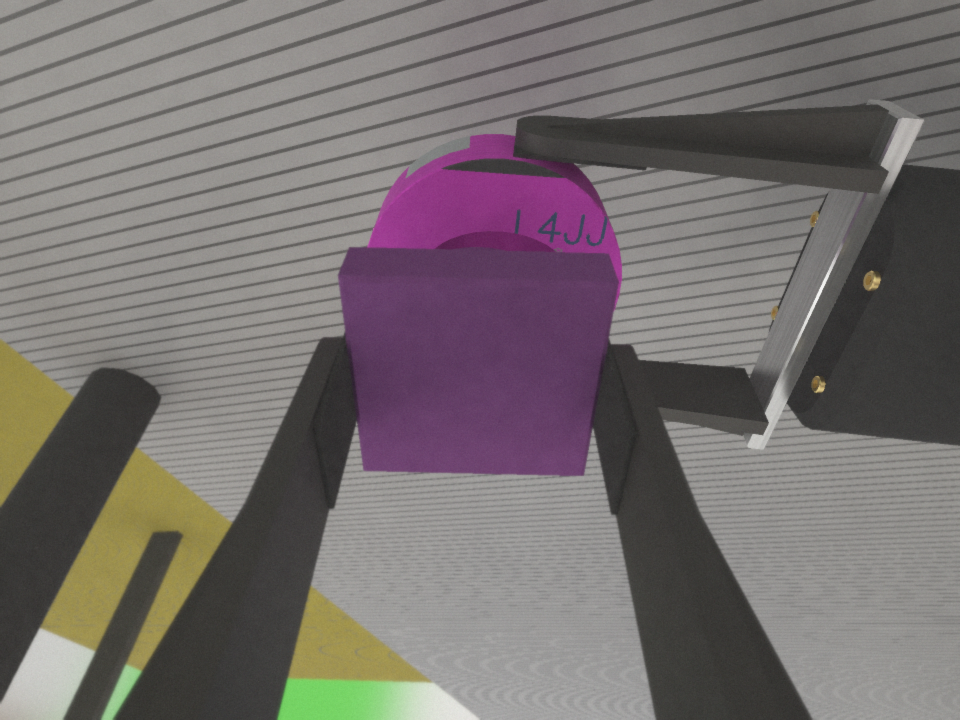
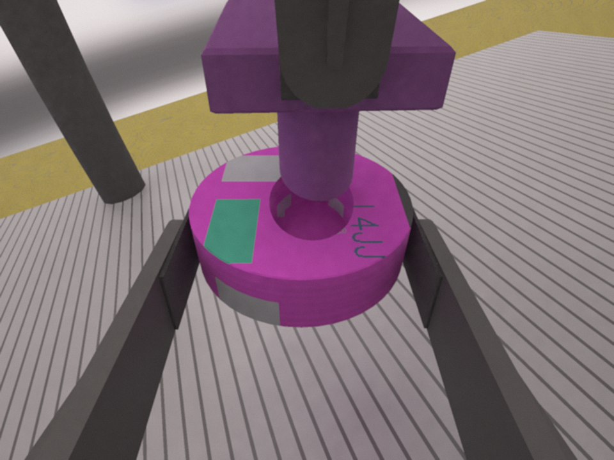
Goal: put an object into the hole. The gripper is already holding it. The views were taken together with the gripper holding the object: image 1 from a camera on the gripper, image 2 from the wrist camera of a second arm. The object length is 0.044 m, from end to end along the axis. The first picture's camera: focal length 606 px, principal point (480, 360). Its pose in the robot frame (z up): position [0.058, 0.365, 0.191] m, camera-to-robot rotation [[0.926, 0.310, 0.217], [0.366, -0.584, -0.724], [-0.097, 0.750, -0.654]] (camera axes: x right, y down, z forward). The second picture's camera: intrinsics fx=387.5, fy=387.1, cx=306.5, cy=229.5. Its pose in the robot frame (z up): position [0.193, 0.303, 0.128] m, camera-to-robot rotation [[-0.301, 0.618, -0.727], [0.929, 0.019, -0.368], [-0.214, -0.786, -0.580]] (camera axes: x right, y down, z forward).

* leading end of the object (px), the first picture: (478, 287)
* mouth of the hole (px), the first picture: (496, 277)
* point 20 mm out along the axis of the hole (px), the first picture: (497, 315)
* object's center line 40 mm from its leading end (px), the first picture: (476, 380)
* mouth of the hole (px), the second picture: (311, 198)
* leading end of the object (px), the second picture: (315, 167)
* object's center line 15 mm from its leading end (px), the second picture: (317, 124)
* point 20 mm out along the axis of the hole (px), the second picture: (312, 144)
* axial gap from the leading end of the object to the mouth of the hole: 9.0 mm
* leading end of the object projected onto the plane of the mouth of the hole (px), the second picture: (315, 190)
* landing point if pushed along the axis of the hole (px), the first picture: (478, 271)
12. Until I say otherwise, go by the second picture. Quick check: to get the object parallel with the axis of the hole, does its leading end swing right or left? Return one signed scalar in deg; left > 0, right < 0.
0
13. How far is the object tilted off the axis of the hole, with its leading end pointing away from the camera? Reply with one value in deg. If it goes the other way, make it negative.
0
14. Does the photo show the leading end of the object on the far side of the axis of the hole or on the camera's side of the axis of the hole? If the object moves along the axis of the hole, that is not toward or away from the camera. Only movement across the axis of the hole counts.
far side
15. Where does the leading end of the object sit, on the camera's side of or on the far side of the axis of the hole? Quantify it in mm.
far side, 5.1 mm
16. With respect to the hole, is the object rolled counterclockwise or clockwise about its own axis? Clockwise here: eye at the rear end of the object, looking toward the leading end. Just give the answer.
counterclockwise
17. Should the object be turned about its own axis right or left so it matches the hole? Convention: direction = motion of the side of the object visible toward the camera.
left
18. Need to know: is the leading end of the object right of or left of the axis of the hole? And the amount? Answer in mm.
right, 1.3 mm
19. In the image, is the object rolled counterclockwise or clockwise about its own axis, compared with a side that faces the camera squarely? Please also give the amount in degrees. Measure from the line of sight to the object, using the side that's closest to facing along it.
counterclockwise, 5°
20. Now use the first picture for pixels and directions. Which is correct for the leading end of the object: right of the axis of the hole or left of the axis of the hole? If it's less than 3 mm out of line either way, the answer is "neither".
left
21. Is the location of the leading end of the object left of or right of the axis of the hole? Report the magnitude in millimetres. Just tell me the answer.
left, 4.9 mm
